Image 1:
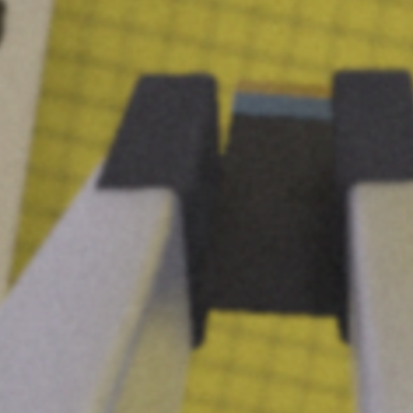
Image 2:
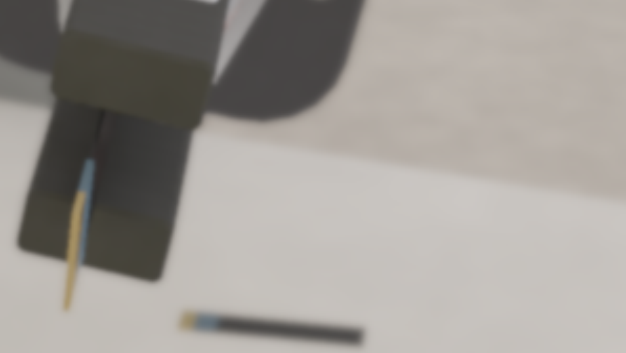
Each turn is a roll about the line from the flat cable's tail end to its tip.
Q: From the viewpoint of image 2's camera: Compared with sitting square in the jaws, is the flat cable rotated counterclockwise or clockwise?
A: Counterclockwise

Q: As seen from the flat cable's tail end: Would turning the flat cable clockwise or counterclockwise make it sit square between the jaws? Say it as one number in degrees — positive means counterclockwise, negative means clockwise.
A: 6
